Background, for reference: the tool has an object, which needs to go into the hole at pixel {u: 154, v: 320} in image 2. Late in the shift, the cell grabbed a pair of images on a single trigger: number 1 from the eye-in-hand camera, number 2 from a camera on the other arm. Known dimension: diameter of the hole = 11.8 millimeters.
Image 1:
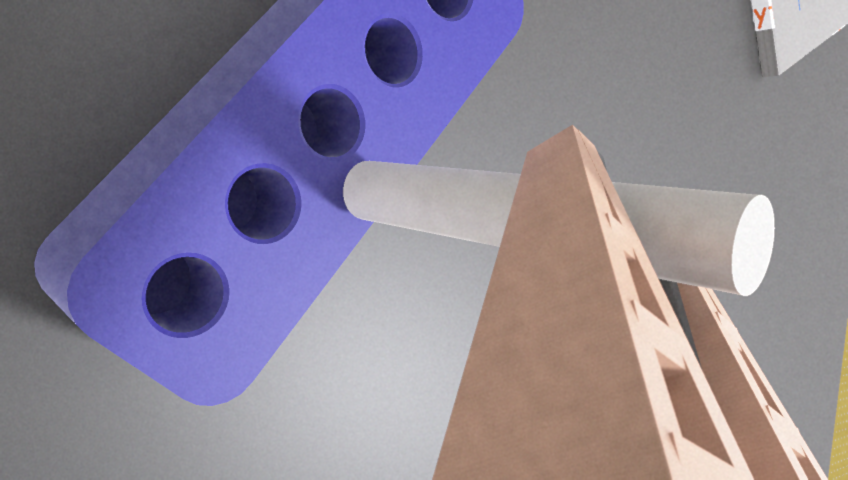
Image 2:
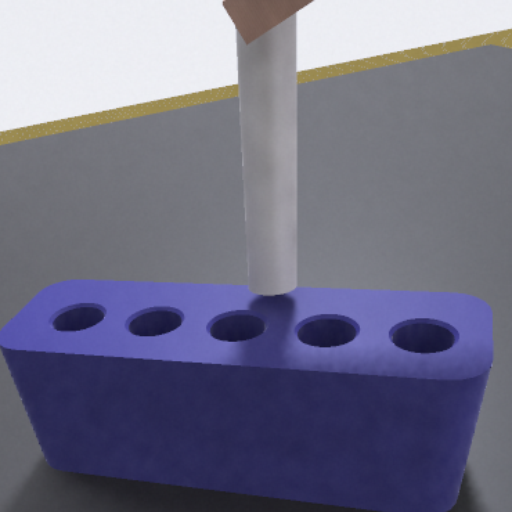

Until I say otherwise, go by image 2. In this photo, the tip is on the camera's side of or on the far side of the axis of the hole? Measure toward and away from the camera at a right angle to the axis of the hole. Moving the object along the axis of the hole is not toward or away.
Far side
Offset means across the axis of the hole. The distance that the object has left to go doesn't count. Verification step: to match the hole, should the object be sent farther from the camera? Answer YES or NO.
NO
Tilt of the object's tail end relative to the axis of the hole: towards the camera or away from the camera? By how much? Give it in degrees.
Away, 6°
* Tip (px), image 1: (367, 190)
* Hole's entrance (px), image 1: (394, 50)
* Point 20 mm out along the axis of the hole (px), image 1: (466, 32)
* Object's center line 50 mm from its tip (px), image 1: (622, 226)
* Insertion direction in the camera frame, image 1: [-0.61, -0.09, 0.79]
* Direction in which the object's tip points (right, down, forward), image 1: [-0.67, -0.14, 0.73]
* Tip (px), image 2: (272, 286)
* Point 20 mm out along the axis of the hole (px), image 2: (136, 224)
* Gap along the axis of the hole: 0.3 cm
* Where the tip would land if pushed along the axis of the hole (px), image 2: (273, 299)
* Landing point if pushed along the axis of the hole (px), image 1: (358, 189)
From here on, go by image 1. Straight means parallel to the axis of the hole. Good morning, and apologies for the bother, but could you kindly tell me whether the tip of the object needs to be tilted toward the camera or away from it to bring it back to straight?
Away
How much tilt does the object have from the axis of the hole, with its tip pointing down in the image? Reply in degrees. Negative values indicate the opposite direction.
-4
